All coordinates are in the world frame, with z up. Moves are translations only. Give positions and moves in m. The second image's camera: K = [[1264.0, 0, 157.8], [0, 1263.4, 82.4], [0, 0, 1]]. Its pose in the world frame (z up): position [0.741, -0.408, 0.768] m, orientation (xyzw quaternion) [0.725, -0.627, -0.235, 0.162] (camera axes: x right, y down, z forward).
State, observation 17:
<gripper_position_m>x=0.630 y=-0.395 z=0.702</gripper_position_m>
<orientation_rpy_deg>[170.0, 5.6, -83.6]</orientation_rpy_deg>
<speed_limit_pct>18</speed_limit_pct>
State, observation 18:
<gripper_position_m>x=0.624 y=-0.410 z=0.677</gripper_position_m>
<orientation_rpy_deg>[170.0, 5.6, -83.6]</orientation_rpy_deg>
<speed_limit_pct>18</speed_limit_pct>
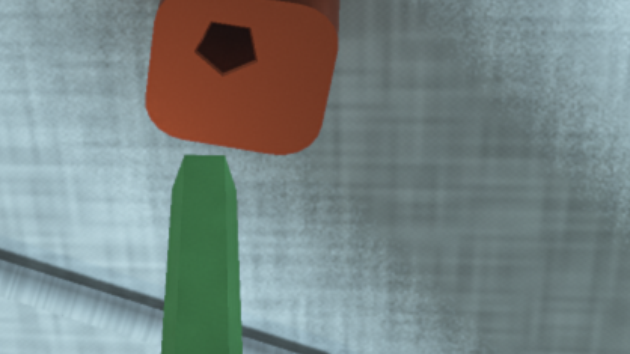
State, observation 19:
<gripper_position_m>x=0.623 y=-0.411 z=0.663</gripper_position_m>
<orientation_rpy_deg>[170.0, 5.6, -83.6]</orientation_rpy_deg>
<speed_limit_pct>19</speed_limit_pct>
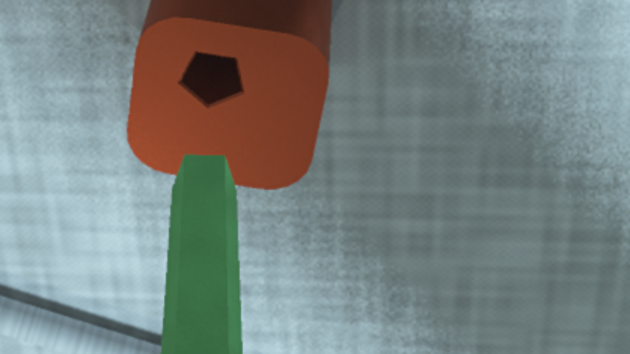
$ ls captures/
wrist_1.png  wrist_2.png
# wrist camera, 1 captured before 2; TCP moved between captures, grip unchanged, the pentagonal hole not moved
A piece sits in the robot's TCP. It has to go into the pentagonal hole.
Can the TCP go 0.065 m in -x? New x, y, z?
x=0.558 y=-0.411 z=0.663

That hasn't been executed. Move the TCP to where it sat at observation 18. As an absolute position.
x=0.624 y=-0.410 z=0.677
